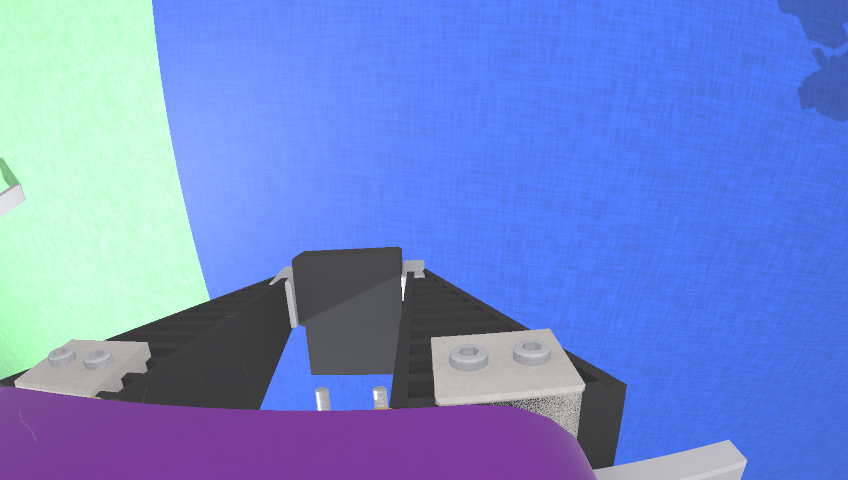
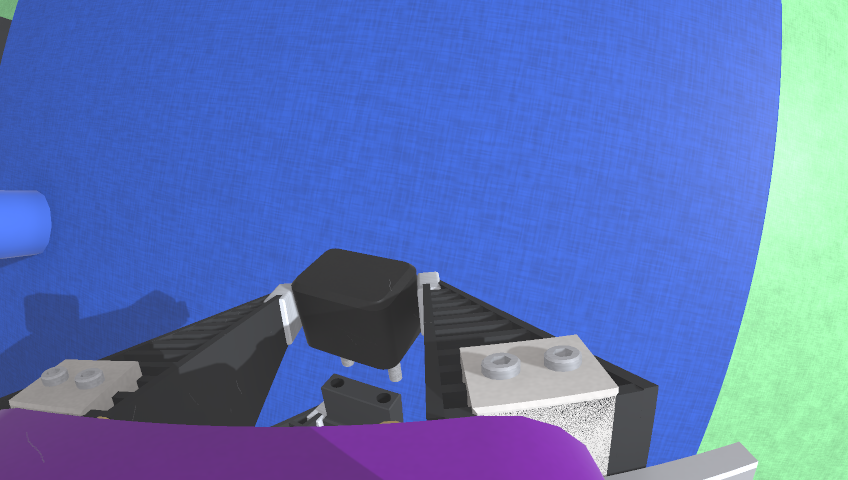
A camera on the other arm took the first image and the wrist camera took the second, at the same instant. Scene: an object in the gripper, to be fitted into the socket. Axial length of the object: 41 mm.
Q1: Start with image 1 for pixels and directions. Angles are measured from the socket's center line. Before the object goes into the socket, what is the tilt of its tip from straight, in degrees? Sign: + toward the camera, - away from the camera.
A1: -5°
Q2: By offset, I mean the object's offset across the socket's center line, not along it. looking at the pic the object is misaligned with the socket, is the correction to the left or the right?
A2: to the right
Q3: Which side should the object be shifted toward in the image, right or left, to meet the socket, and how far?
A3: Right, 3.1 mm
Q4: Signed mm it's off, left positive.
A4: 3.1 mm
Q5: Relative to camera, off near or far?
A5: Far
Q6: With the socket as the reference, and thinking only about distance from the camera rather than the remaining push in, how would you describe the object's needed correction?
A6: Closer to the camera
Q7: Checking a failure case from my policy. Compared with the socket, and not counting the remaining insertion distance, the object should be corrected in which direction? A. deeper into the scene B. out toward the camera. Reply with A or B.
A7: B
